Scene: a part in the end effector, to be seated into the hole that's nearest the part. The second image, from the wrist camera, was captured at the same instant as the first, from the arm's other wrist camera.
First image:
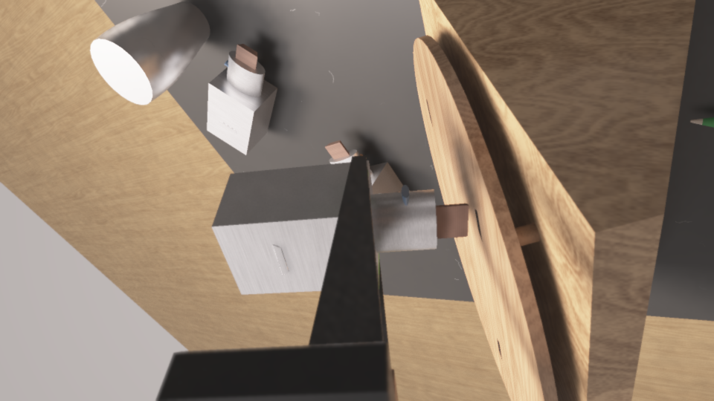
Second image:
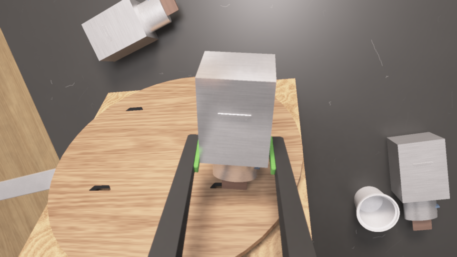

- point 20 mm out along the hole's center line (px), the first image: (419, 239)
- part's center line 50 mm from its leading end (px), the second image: (236, 114)
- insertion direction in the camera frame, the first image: [0.96, -0.28, -0.10]
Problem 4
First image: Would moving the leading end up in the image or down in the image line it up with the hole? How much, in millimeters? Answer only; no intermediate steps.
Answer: down, 2.6 mm
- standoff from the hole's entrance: 3.7 mm
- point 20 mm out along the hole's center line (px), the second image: (216, 163)
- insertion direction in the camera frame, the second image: [0.16, 0.70, 0.70]
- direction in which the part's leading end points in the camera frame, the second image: [-0.01, 0.79, 0.61]
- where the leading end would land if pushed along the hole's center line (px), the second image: (235, 190)
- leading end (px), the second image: (234, 187)
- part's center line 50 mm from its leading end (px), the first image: (311, 229)
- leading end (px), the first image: (467, 217)
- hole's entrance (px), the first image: (478, 223)
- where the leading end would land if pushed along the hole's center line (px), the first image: (479, 214)
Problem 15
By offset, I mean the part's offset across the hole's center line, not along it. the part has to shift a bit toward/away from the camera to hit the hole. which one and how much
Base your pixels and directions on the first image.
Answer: away, 8.5 mm
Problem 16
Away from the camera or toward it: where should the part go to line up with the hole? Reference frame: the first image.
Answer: Away from it
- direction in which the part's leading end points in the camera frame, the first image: [0.99, -0.08, -0.10]
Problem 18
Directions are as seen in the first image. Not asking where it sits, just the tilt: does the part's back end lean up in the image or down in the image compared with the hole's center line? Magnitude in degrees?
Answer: up, 12°
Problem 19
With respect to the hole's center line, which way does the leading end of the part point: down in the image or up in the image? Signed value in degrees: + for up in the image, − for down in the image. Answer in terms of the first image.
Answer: -12
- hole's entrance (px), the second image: (222, 185)
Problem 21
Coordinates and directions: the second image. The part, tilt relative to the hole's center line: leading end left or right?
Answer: left
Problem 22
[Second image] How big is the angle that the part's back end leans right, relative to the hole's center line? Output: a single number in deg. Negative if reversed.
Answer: 11
